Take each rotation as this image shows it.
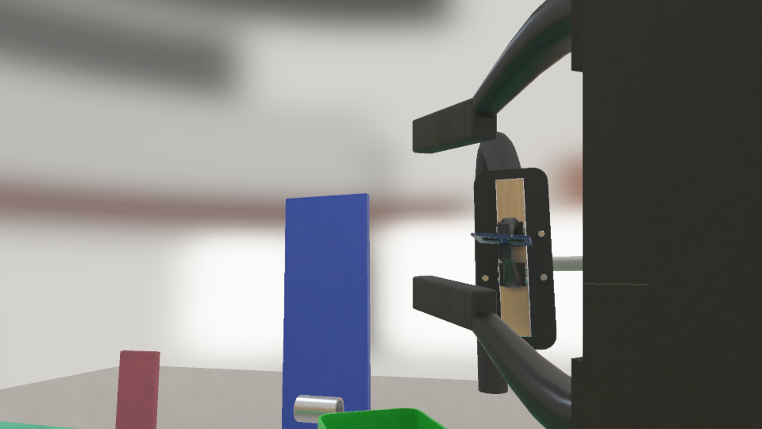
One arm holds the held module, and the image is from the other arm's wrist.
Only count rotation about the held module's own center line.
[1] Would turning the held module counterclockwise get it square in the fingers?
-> Yes
